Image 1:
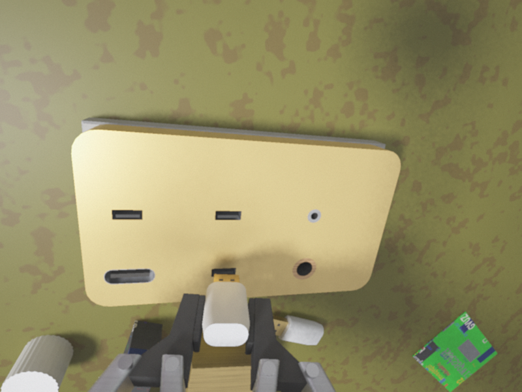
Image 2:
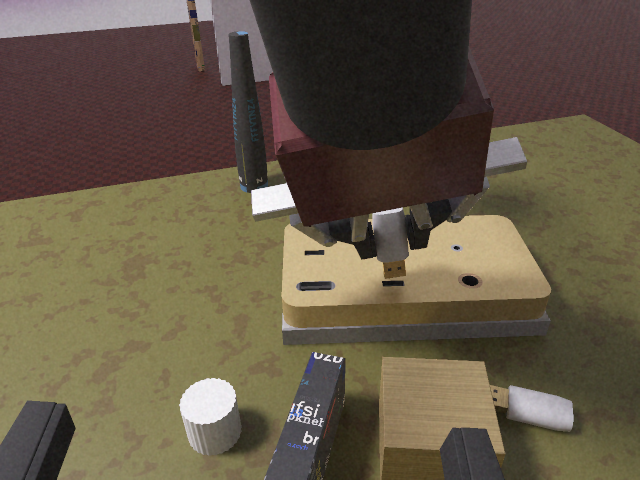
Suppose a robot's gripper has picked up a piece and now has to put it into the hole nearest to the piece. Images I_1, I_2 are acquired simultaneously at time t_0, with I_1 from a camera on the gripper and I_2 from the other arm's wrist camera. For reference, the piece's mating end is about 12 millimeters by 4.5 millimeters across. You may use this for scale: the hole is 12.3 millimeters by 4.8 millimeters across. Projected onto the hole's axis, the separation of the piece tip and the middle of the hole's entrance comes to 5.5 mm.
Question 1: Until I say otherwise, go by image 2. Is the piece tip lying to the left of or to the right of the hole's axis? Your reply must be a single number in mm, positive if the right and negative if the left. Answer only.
0.6

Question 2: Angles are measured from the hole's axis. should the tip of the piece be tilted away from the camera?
yes

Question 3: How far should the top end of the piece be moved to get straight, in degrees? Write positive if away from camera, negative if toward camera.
-6°

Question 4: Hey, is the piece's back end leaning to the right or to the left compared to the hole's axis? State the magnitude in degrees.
Left, 9°
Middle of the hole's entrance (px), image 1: (223, 272)
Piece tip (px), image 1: (226, 278)
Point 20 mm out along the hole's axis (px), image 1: (229, 298)
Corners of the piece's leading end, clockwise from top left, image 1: (214, 273), (239, 274), (238, 283), (213, 282)
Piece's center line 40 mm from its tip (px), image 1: (226, 333)
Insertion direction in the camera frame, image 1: [-0.23, -0.35, 0.91]
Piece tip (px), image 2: (394, 275)
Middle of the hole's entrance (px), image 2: (393, 283)
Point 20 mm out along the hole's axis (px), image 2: (395, 255)
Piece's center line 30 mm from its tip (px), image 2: (389, 228)
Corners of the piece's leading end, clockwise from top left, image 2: (383, 274), (405, 271), (406, 276), (384, 279)
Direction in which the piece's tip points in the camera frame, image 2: [0.16, 0.87, 0.47]
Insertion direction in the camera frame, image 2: [0.01, 0.81, 0.58]
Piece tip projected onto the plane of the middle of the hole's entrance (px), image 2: (394, 283)
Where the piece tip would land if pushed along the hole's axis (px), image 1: (225, 271)

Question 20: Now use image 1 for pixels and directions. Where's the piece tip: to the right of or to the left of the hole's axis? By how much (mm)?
Right, 0.7 mm
